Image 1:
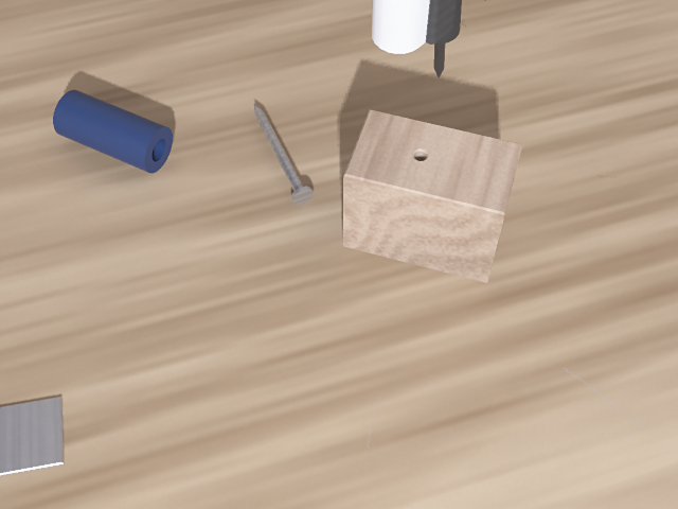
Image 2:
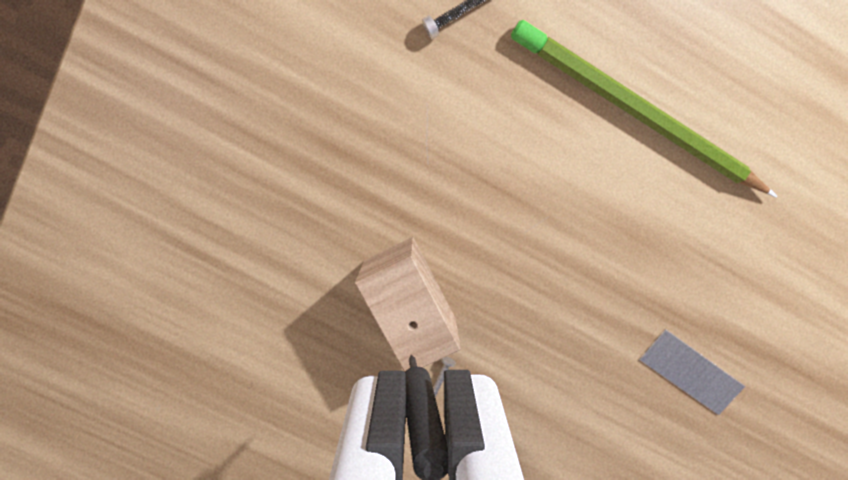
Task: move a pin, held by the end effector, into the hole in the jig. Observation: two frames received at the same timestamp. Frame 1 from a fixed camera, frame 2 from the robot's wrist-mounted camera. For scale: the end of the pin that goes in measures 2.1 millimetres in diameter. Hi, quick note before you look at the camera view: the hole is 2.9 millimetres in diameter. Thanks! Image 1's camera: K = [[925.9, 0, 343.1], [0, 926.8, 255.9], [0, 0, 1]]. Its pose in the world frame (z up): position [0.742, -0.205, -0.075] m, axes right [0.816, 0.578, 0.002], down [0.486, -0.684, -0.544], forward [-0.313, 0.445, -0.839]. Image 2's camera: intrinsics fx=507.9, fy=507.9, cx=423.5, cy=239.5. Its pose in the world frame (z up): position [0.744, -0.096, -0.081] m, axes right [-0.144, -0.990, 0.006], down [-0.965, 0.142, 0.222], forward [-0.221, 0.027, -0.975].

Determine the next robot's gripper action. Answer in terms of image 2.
Swing the pin's rear end 5.9 degrees to the left, pivoting on its tip. Shift the pin 2 mm away from the viewer. Then guide it straight in.
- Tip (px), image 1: [438, 77]
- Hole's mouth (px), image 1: [420, 155]
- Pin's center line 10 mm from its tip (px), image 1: [439, 44]
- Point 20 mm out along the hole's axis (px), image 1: [427, 95]
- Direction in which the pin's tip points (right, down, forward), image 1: [0.07, 0.48, 0.88]
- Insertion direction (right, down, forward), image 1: [0.00, 0.54, 0.84]
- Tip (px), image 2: [411, 354]
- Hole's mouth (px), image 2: [412, 325]
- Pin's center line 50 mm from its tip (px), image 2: [433, 470]
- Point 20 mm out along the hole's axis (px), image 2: [411, 351]
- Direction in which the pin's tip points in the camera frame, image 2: [-0.11, -0.22, 0.97]
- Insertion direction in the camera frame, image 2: [-0.01, -0.22, 0.97]
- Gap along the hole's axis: 27 mm
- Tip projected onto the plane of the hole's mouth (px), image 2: [412, 319]
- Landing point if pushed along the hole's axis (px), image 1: [428, 160]

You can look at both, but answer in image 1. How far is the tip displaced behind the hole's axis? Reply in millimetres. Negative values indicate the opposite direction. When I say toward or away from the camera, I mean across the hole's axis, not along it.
-1

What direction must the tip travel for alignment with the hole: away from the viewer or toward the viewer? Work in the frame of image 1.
Away

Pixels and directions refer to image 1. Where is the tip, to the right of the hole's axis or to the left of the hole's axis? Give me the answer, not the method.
Right
